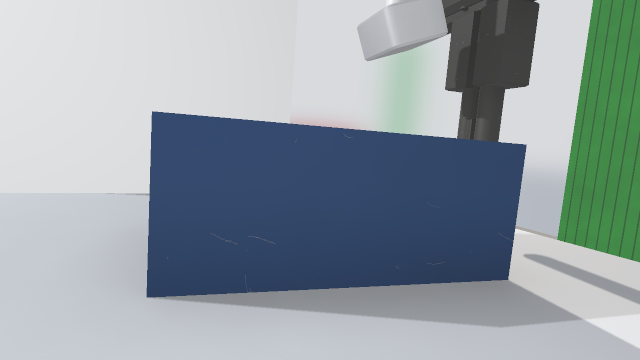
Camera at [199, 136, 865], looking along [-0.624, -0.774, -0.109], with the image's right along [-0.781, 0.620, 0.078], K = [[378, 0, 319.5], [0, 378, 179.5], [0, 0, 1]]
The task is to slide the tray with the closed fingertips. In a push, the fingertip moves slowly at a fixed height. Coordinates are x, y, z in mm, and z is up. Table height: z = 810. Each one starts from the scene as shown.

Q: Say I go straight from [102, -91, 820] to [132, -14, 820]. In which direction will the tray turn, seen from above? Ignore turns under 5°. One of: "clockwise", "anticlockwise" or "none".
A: anticlockwise

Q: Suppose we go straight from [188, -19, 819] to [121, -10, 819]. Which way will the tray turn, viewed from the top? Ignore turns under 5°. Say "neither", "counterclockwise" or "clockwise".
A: neither
